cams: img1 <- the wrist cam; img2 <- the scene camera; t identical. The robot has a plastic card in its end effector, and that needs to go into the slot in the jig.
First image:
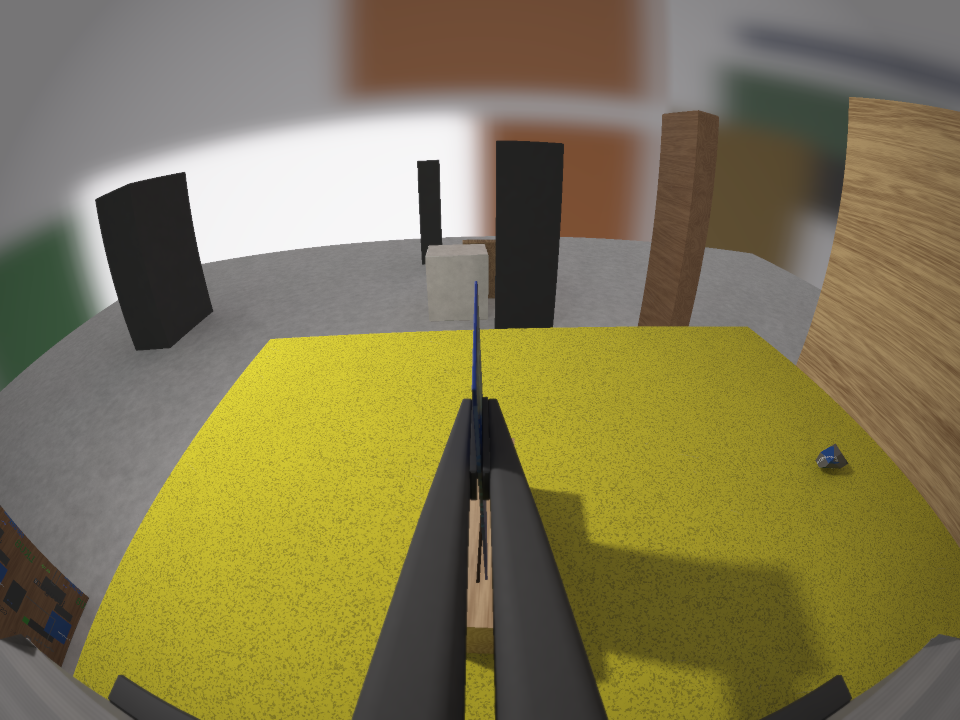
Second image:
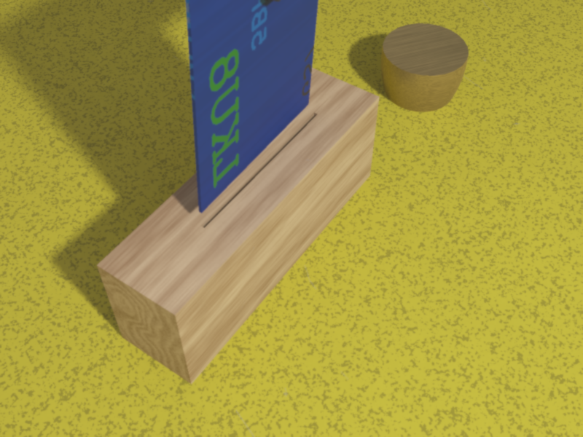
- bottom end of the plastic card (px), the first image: x=485, y=518
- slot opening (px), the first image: x=481, y=523
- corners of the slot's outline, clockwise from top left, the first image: x=482, y=476, x=485, y=476, x=479, y=580, x=476, y=580
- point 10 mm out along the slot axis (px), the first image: x=481, y=508
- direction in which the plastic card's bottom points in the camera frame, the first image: [0.04, 0.83, 0.55]
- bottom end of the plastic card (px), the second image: x=257, y=154
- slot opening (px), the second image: x=263, y=166
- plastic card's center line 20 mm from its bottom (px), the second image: x=259, y=98
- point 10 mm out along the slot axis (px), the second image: x=262, y=140
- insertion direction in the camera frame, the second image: [0.00, 0.64, 0.77]
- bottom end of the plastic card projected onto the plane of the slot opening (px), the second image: x=258, y=163
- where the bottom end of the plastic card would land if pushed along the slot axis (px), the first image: x=485, y=523
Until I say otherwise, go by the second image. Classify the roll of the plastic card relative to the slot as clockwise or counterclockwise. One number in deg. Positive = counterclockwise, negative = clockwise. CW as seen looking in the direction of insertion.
+3
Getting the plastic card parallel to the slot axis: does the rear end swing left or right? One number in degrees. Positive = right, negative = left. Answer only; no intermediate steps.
-3
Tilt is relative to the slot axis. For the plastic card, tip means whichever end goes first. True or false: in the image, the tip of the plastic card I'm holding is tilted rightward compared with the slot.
False
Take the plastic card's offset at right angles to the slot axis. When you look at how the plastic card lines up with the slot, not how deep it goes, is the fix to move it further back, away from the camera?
No
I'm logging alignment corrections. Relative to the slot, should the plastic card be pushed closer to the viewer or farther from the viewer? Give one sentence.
It should be pushed closer to the viewer.
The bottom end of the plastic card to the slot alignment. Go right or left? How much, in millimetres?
1.3 mm right
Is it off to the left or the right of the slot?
left
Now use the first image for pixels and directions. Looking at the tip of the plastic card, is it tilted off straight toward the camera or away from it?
Away
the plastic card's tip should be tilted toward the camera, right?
yes
